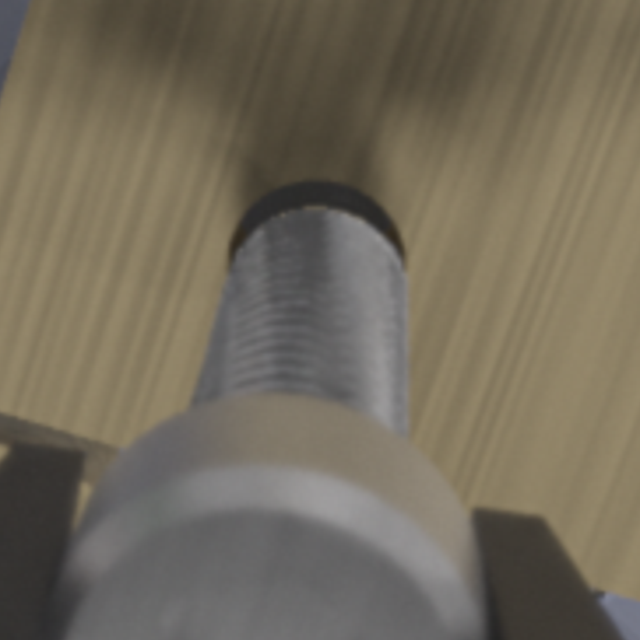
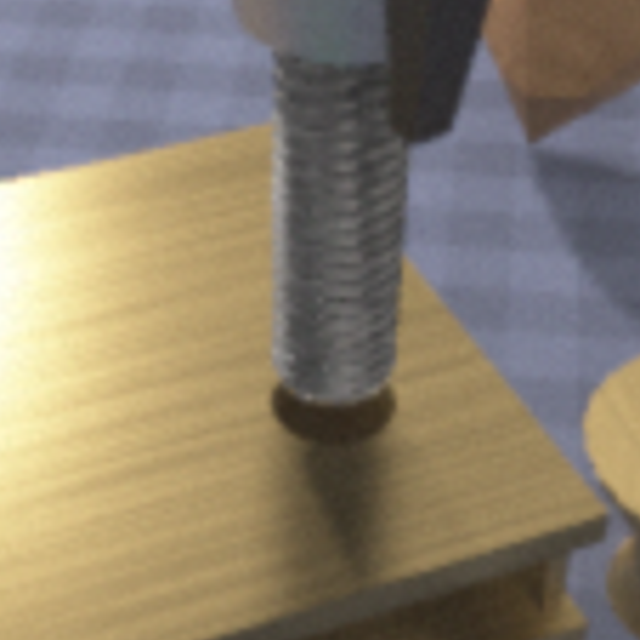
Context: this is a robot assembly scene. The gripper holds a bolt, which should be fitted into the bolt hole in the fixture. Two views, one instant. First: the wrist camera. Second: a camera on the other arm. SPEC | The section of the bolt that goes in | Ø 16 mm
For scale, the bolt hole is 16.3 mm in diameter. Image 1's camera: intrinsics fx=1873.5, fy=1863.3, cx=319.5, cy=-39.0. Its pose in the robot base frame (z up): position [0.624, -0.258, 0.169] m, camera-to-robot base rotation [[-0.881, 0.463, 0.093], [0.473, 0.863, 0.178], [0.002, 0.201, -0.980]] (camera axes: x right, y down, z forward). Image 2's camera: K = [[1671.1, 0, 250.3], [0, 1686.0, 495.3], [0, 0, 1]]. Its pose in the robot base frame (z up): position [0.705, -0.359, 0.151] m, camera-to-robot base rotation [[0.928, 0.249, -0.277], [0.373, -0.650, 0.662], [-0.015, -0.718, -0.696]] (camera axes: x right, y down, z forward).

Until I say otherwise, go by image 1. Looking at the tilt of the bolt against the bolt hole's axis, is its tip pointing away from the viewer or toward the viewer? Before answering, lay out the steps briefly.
If it were straight, the bolt would be seen about 22° from end-on
It's seen about 20° from end-on
Its tail end leans 22 - 20 = 2° toward the viewer, so its tip points away from the viewer
Answer: away
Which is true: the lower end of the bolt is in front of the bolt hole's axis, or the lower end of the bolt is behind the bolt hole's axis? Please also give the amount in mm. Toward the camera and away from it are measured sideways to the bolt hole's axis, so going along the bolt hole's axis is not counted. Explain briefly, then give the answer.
Image 1: tip at (316, 291), bolt hole at (316, 265)
Image 2: tip at (333, 363), bolt hole at (332, 402)
Let g be the gap along the axis, d the offset away from image 1's camera, and s the offset to the right in image 1
s ≈ 0.0 mm
In image 1 it looks 2.2 mm out along the axis: 0.36 g + 0.93 d = 2.2
In image 2 it looks 4.8 mm out along the axis: 0.76 g + 0.45 d + 0.48 s = 4.8
Solving: g = 6.4 mm, d = -0.1 mm
Answer: 0.1 mm in front
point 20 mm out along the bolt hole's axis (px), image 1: (316, 356)
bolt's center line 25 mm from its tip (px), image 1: (300, 408)
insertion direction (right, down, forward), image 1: [0.00, -0.20, 0.98]
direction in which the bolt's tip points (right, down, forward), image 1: [0.05, -0.17, 0.98]
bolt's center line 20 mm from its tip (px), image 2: (338, 237)
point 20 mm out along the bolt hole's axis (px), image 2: (336, 275)
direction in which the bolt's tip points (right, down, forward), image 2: [0.01, 0.68, 0.74]
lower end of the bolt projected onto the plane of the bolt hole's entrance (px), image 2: (332, 402)
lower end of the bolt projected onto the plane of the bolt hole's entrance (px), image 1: (316, 265)
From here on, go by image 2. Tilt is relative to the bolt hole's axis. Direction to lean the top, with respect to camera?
Away from the camera.
